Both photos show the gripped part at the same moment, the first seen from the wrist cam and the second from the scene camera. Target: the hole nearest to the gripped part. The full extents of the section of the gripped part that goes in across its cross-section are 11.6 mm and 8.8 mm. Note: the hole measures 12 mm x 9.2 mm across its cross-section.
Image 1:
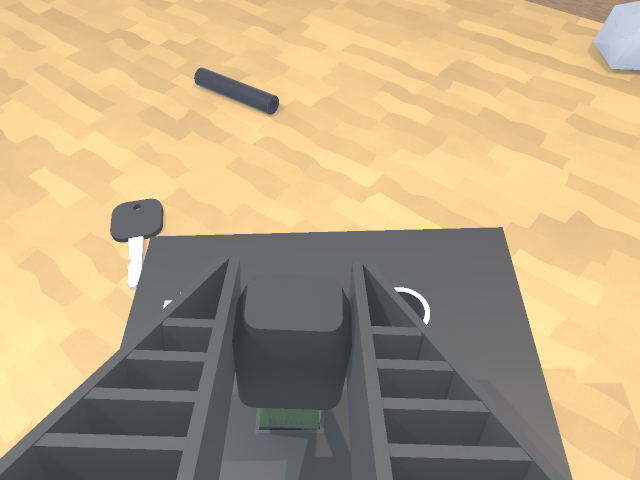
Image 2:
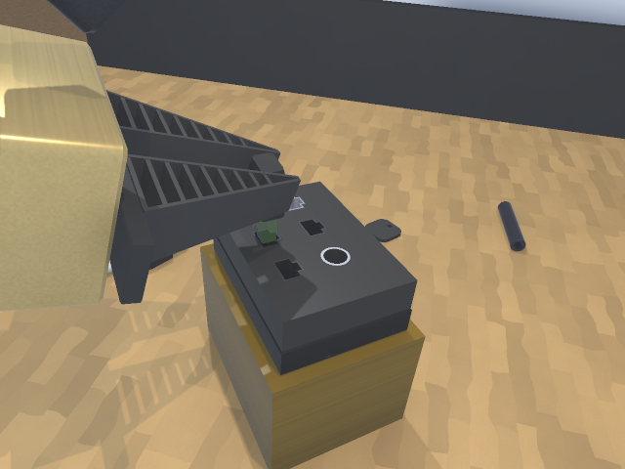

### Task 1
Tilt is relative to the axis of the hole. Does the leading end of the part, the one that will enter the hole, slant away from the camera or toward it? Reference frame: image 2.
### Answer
away

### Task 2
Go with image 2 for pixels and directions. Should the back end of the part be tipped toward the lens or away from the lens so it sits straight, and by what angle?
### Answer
Away from the lens, 6.1°

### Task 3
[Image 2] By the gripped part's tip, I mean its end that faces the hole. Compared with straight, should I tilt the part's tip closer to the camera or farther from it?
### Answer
Closer to the camera.

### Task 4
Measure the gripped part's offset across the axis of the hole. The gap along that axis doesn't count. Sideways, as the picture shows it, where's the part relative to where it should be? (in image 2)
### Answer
Too far left

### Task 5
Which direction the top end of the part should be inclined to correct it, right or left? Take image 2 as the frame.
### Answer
It should be inclined to the left.
